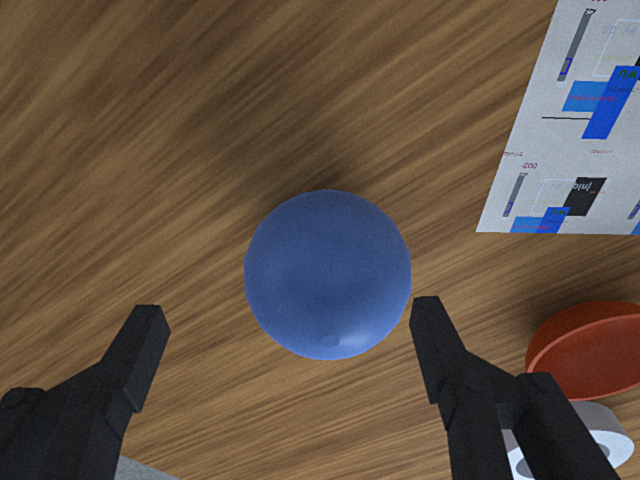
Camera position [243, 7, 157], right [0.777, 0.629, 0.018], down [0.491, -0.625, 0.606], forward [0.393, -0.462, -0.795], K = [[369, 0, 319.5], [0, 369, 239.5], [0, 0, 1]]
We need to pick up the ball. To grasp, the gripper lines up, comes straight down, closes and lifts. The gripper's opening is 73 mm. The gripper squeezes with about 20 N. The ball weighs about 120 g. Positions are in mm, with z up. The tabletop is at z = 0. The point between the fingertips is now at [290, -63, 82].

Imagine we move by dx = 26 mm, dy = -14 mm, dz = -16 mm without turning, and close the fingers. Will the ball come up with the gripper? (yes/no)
no

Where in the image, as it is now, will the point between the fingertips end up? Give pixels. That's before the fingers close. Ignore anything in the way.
[325, 330]

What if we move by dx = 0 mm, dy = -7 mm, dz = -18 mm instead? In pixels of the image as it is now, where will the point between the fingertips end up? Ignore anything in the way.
[279, 286]

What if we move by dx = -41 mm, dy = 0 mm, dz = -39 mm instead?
[197, 176]
